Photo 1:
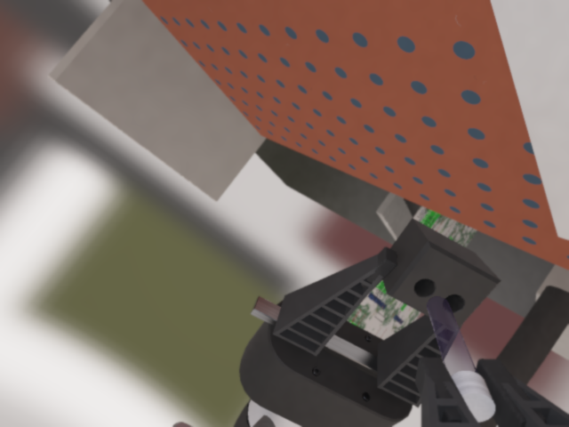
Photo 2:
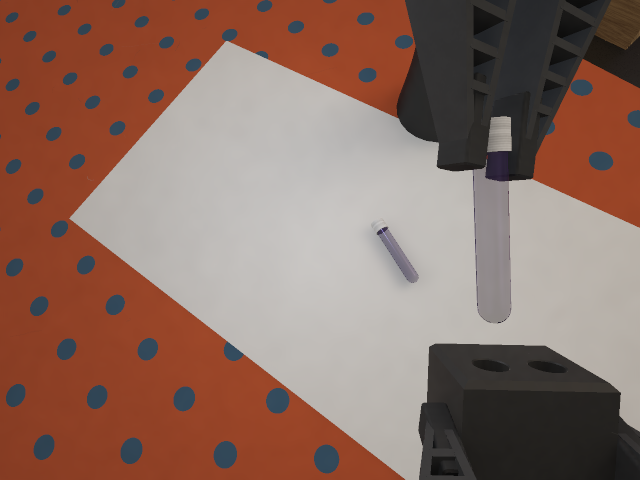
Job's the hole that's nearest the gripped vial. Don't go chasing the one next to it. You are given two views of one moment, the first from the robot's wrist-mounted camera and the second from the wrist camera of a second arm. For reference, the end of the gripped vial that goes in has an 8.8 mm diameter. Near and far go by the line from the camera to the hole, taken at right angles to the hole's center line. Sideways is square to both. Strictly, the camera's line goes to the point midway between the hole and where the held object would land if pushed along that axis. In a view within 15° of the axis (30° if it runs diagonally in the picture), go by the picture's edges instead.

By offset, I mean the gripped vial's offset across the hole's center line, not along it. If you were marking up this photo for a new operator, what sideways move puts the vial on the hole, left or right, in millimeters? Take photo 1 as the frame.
Left, 1.5 mm
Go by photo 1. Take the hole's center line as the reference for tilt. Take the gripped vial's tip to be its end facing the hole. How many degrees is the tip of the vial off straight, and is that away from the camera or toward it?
3°, away from the camera
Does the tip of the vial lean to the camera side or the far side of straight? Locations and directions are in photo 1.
It leans to the far side, by 3°.
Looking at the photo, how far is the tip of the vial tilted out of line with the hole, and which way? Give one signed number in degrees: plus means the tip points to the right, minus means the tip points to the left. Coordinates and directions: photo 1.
5°
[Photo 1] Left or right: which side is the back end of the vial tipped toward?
Left
